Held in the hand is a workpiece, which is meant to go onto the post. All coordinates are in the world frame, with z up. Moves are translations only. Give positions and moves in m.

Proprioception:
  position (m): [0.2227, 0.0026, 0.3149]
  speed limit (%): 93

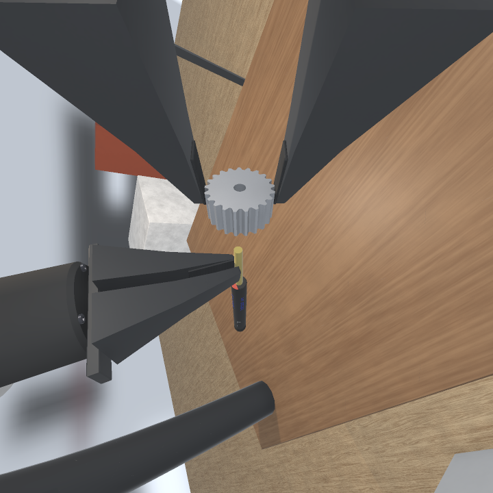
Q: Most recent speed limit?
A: 93%
